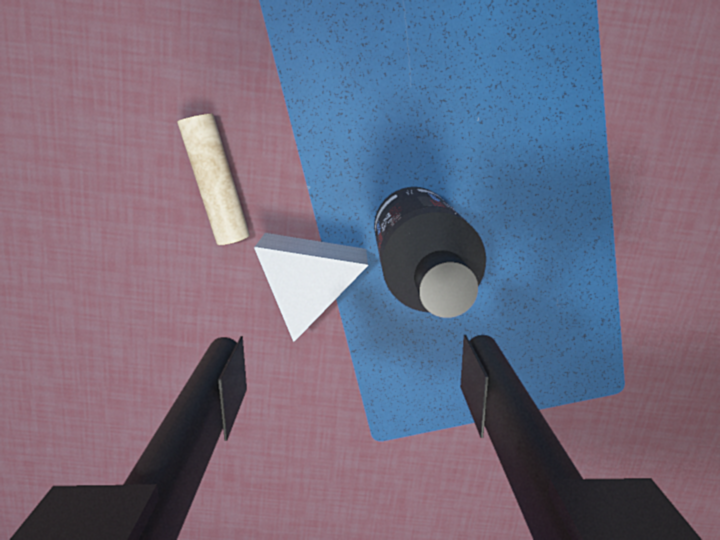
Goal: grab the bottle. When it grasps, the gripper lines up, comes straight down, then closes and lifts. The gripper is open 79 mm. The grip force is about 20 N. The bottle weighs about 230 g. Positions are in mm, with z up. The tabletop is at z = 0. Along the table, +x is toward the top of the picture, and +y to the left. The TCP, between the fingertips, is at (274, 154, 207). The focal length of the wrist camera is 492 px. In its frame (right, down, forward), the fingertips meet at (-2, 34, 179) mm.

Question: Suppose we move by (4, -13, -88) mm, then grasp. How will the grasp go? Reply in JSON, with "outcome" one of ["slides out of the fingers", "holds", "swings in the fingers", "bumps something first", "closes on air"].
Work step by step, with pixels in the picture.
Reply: Open fingertips: (302, 278) and (450, 277)
Their height above the table: 120 mm
Way in: a finger hits the bottle at (464, 273).
Answer: {"outcome": "bumps something first"}
